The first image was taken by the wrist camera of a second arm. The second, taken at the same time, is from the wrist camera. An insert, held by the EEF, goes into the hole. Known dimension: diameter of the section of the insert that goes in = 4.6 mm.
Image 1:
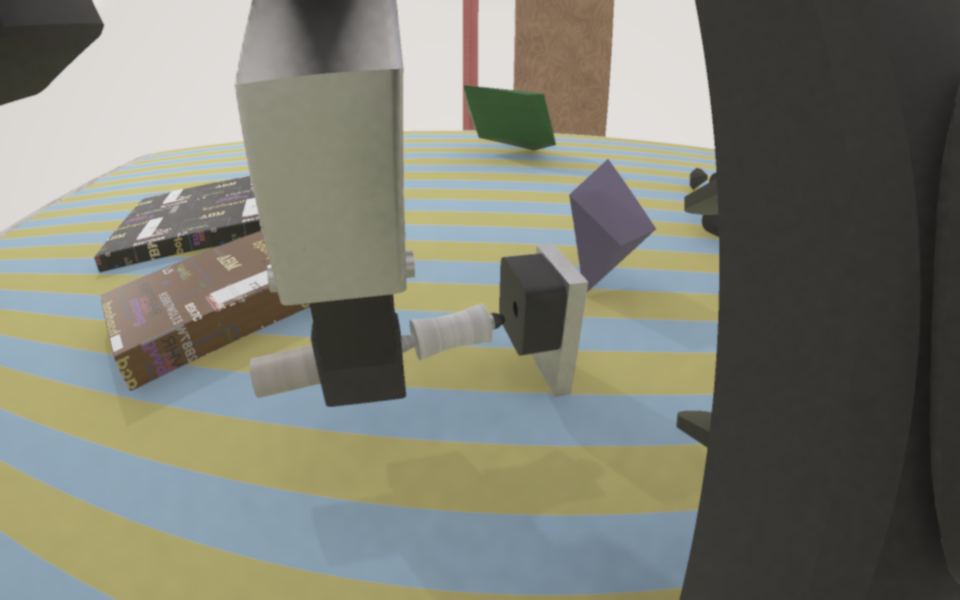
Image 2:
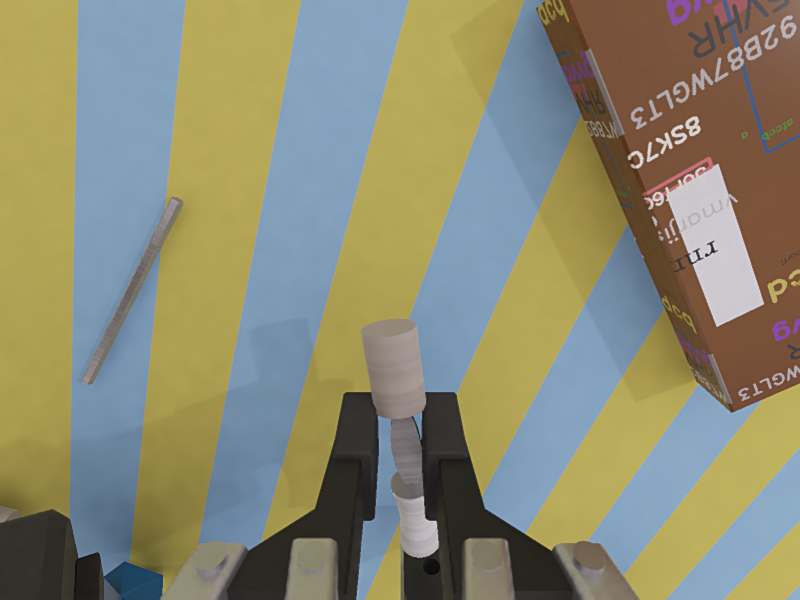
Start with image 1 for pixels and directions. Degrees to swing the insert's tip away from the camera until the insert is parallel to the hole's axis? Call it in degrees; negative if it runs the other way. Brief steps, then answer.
Tip at (503, 318)
50 mm back along its center line: (321, 362)
If it were straight, that would be at (319, 342)
The difference has a component of 2.3 px toward the camera
At about 0.54 px/mm, that's 2.3 / 0.54 = 4.3 mm
Its tail end leans asin(4.3 / 50) = 5° that way, so its tip points away from the camera
Answer: -5
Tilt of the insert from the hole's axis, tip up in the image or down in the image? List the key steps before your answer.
Tip at (503, 318)
50 mm back along its center line: (321, 362)
If it were straight, that would be at (319, 342)
The difference has a component of 20.1 px down in the image
At about 3.88 px/mm, that's 20.1 / 3.88 = 5.2 mm
Its tail end leans asin(5.2 / 50) = 6° that way, so its tip points up in the image
Answer: up
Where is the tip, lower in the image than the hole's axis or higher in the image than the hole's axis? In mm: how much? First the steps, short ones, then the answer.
Tip at (503, 318), hole at (515, 309)
Gap along the axis ≈ 4.2 mm
Pushed straight in, it lands at (518, 316)
Its miss has a component of 7.5 px down in the image
Scale that way ≈ 3.6 px/mm
Offset = 7.5 / 3.6 = 2.1 mm
Answer: lower, 2.1 mm
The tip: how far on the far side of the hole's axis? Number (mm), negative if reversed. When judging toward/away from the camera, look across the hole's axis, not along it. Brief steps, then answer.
Image 1: tip at (503, 318), hole at (515, 309)
Image 2: tip at (422, 553), hole at (431, 566)
Let g be the gap along the axis, d the offset away from image 1's camera, and s the offset downward in image 1
s ≈ 2.1 mm
In image 1 it looks 3.6 mm out along the axis: 0.96 g + 0.28 d = 3.6
In image 2 it looks -2.5 mm across the axis (right is positive): 0.76 d - 0.65 s = -2.5
Solving: g = 4.2 mm, d = -1.5 mm
Answer: -1.5
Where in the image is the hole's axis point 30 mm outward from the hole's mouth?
(408, 323)
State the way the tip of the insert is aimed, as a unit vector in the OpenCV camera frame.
[0.93, -0.22, 0.30]
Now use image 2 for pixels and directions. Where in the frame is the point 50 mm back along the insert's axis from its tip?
(399, 398)
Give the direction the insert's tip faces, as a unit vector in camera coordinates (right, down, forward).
[0.13, 0.93, 0.36]
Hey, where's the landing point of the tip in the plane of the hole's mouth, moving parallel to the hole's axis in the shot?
(422, 563)
